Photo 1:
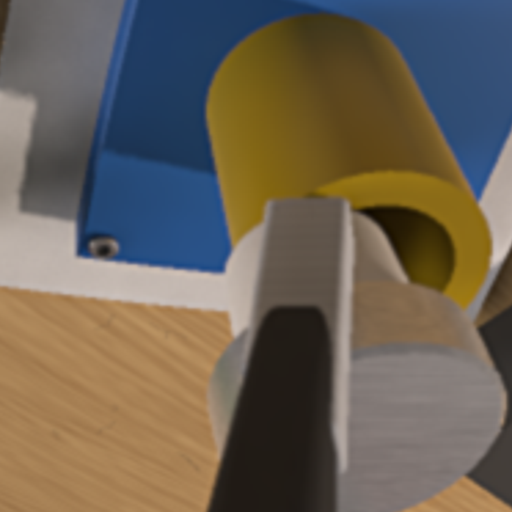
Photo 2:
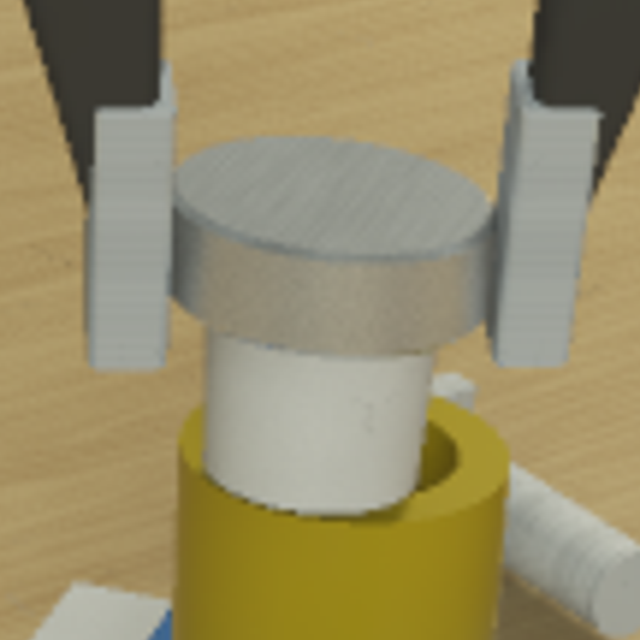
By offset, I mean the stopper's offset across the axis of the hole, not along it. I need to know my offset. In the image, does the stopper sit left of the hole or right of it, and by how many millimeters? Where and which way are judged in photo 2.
Left of it, 4.6 mm
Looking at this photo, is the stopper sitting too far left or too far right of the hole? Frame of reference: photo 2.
It's sitting too far left.
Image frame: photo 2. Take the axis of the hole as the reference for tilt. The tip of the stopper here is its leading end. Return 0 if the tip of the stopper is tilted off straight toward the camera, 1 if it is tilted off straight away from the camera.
0
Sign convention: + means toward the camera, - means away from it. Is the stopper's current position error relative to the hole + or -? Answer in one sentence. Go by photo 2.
The error is +.
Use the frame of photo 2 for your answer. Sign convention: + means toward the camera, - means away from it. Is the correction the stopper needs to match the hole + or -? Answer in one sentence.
The correction is -.
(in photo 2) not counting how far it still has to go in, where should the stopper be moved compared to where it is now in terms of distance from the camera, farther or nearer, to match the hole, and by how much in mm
farther, 11.7 mm
